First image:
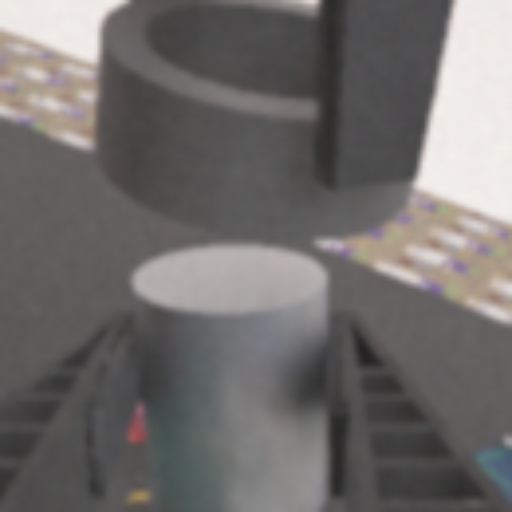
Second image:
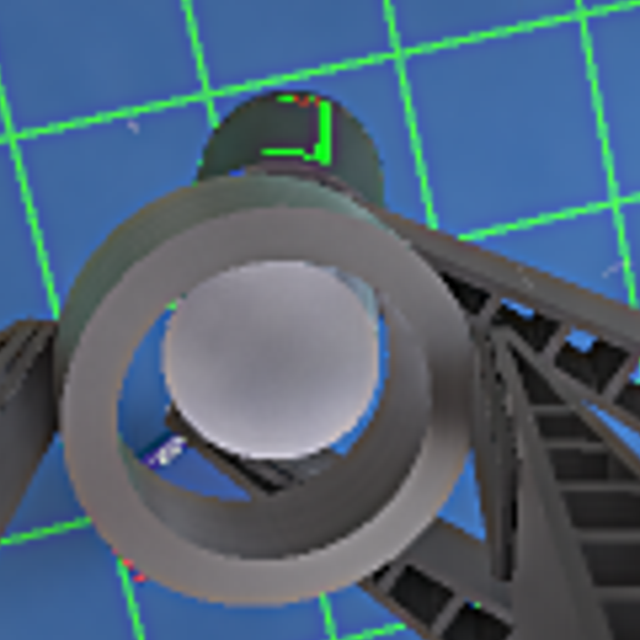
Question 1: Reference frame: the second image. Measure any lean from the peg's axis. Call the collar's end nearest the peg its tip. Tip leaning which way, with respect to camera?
Away from the camera.
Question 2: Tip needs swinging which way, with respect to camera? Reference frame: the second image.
Toward the camera.
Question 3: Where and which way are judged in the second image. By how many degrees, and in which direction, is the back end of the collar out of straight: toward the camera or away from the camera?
4°, toward the camera
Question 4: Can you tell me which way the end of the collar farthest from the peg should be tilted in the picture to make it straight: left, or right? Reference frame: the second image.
Left
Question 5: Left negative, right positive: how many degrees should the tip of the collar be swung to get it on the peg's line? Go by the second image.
14°
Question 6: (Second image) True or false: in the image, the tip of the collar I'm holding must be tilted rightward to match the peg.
True
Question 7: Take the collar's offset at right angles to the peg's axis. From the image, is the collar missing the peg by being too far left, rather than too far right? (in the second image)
Yes
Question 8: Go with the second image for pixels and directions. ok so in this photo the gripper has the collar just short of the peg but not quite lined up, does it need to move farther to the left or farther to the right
farther to the right
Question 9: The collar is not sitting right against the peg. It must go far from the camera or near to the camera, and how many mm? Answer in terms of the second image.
Far from the camera, by 4.9 mm.
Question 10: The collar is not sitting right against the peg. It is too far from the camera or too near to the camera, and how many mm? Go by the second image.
Too near to the camera, by 4.9 mm.
